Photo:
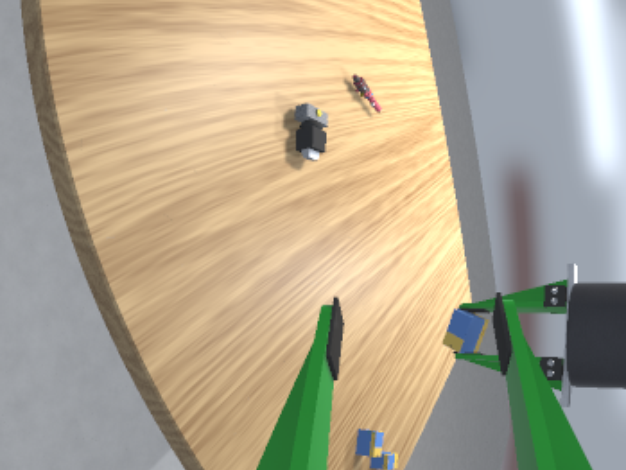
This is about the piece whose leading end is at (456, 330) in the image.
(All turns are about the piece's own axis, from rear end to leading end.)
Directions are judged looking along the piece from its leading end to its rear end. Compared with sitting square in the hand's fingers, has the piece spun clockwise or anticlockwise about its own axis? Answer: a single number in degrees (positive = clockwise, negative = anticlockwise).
23

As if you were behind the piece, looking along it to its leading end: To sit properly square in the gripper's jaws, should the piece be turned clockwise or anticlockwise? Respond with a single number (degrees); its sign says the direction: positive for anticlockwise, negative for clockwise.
-23

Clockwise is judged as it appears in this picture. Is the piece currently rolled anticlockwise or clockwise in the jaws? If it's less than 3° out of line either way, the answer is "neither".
Clockwise

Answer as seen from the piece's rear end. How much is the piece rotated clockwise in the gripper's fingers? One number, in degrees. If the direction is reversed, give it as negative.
-23
